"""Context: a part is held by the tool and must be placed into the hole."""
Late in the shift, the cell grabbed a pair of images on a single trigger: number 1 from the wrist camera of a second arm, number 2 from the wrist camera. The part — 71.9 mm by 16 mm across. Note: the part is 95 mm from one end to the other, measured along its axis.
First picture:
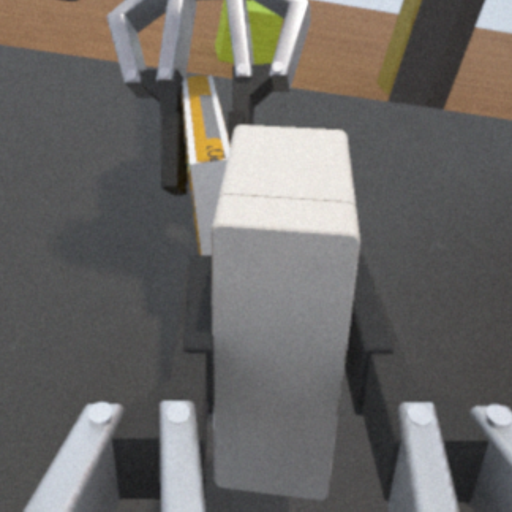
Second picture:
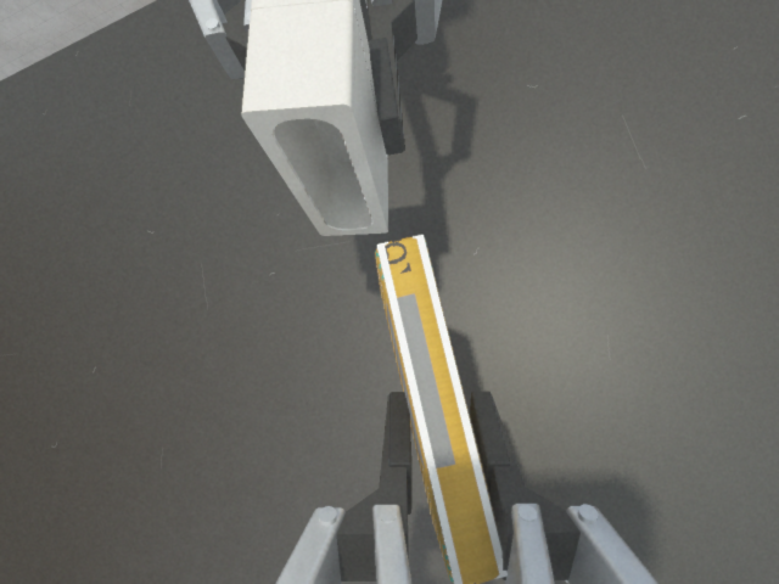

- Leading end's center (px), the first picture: (221, 251)
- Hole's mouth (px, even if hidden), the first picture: (282, 257)
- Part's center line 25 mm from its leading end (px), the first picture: (216, 215)
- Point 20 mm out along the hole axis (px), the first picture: (285, 218)
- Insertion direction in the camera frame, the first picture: [-0.14, 0.46, -0.88]
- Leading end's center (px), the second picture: (398, 269)
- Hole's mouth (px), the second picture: (331, 187)
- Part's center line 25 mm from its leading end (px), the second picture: (414, 335)
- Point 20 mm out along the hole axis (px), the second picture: (330, 240)
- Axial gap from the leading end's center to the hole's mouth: 25 mm
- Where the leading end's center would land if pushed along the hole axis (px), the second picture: (398, 207)
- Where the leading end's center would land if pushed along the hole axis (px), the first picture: (212, 300)

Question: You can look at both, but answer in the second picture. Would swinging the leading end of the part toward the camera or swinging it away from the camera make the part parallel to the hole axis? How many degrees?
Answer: 3.3 degrees away

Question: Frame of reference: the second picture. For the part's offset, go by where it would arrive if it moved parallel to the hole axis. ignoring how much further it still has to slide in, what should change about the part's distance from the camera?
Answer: make it closer

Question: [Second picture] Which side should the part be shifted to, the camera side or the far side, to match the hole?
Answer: The camera side, 15 mm.

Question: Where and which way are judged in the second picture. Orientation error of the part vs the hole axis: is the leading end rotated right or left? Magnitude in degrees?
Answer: 12.5 degrees left

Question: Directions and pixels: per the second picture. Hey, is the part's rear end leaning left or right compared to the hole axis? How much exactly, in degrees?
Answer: 12.5 degrees right

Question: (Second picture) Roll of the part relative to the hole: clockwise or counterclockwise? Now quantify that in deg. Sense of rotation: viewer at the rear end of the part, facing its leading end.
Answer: 5.5 degrees clockwise

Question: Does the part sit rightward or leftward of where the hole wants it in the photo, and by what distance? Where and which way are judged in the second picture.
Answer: Rightward, 24 mm

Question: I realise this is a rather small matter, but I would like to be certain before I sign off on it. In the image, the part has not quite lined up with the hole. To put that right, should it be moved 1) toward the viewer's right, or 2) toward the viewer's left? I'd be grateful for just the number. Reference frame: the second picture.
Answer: 2
